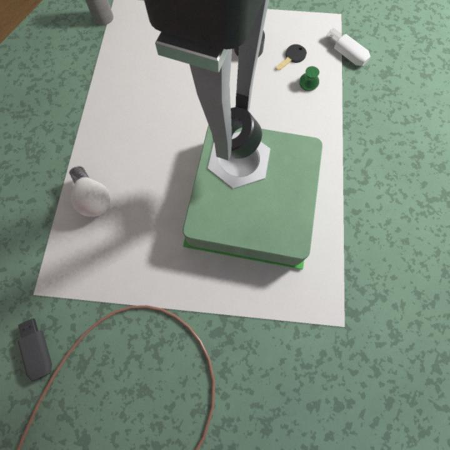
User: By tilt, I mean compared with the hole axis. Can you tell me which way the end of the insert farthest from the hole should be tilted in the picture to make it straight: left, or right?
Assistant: Right
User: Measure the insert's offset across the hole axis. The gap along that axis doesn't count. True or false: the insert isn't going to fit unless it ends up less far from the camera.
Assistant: False
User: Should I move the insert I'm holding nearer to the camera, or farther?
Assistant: I should move it farther.
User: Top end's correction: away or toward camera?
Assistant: away
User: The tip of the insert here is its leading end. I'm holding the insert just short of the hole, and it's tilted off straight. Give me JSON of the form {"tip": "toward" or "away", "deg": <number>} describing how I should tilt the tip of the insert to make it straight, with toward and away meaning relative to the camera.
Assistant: {"tip": "toward", "deg": 9}
